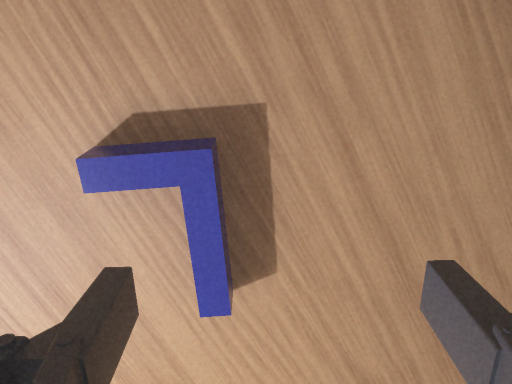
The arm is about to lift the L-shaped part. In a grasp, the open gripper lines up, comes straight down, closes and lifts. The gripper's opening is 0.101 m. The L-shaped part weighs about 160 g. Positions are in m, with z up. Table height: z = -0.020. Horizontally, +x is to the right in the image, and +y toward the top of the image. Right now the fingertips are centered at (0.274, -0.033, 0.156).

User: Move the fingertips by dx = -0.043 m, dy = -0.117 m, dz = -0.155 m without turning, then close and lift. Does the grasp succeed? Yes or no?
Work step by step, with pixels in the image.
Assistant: Open fingertips: (150, 301) and (273, 298)
Their height above the table: 0.021 m
Way in: clear.
The fingers overlap it by 0.013 m from their tips.
Width at the pads: 0.025 m
Once gripped, the pads press on it head-on.
Weight: about 160 g
Center of mass: (184, 209), 0.082 m horizontally from the middle of where it's gripped
The pads can hold that.
Answer: Yes

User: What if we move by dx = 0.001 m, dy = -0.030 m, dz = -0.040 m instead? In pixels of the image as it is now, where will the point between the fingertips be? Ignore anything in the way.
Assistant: (274, 292)

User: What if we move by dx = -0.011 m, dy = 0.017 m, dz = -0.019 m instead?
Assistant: (247, 222)

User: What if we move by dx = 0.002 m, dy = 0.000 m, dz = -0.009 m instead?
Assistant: (284, 274)

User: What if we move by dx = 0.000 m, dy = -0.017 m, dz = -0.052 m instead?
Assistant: (271, 255)

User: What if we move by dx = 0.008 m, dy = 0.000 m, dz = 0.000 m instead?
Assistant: (302, 288)

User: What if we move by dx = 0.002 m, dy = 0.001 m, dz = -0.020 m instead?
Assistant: (281, 257)

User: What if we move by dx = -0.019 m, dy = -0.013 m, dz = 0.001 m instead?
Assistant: (227, 320)

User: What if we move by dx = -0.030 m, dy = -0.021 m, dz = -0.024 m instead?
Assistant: (203, 296)
